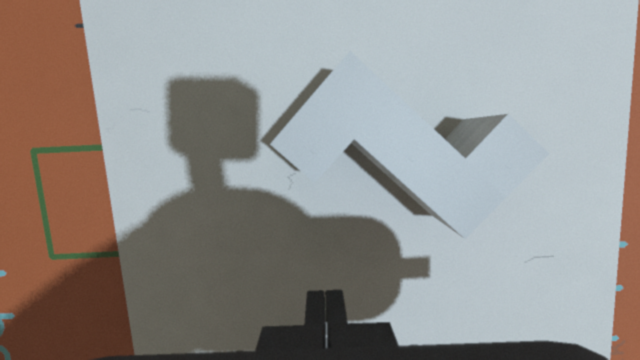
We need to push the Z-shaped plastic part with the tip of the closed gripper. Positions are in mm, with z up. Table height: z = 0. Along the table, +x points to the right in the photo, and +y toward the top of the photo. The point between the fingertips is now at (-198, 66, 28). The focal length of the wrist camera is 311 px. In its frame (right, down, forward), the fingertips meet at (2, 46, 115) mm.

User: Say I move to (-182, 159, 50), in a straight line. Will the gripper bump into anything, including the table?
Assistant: No.

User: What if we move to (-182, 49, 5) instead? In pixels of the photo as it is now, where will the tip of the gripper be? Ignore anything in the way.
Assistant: (359, 313)
